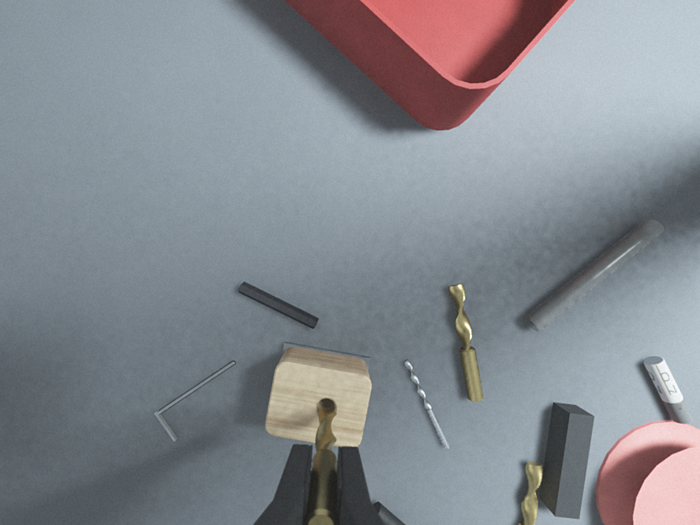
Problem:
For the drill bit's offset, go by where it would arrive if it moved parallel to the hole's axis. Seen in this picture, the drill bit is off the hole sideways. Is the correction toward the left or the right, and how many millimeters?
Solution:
Toward the left, 1.0 mm
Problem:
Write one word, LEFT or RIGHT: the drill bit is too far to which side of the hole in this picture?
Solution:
RIGHT
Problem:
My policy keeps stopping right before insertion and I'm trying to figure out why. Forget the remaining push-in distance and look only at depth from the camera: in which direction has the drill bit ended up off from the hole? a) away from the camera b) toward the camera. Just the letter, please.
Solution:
a
